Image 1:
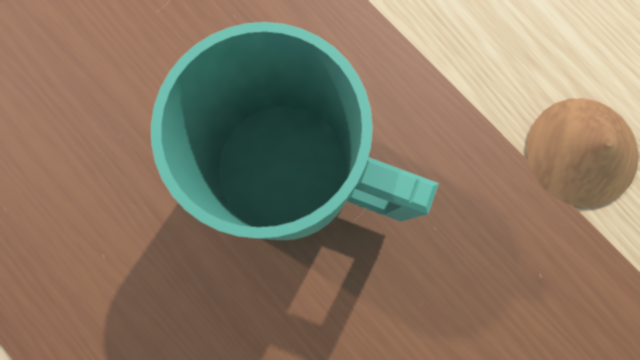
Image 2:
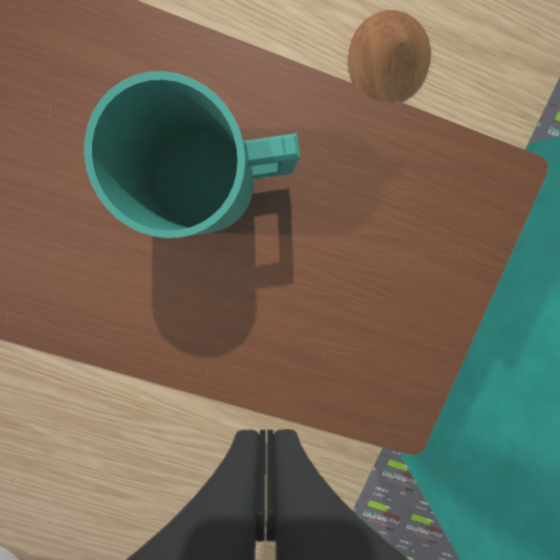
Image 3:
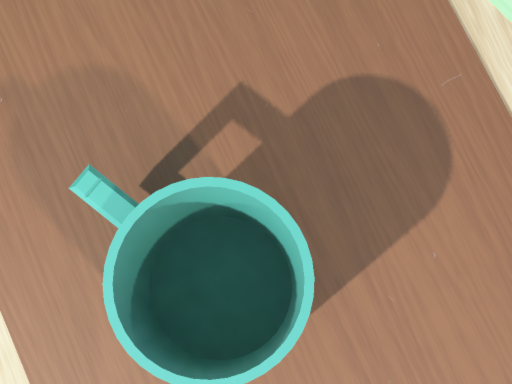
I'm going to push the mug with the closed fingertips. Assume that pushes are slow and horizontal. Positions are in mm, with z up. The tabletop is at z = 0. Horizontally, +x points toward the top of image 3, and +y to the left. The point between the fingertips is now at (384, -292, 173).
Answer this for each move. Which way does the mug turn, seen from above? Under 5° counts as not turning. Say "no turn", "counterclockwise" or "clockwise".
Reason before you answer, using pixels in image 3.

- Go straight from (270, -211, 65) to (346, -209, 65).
Center of mass: (205, 275)
Path: (86, 330) to (89, 136)
Looking along the push, its line passes 44 mm left of the center of mass.
Pushing on the left turns it clockwise.
Answer: clockwise
